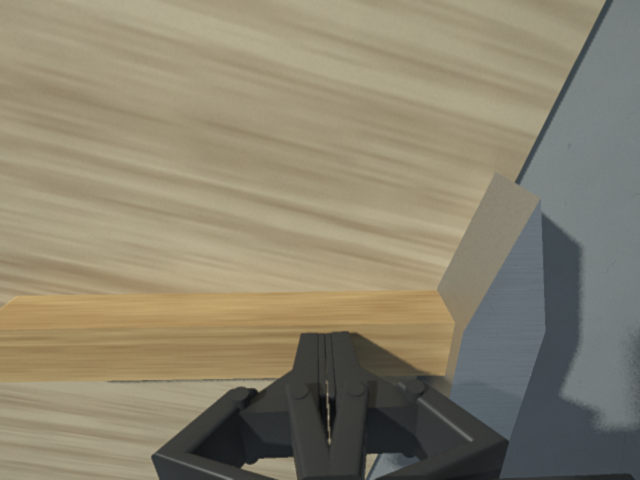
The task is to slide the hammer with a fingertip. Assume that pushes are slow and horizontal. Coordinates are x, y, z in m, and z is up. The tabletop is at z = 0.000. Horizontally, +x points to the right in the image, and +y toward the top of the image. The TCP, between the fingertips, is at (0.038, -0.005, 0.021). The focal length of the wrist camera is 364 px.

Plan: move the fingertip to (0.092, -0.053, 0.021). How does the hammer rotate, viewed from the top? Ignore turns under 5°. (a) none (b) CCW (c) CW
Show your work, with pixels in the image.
The push goes from (325, 353) to (462, 446).
In the image, it goes mostly right.
The center of mass is at (453, 343). Projected to the push's height, it's at (462, 361).
The push's line passes below the center of mass.
Pushing right, below the center of mass, turns it counterclockwise.
Answer: b

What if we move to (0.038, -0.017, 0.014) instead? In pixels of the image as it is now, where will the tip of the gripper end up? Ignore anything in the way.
(324, 362)

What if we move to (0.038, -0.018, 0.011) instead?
(324, 359)
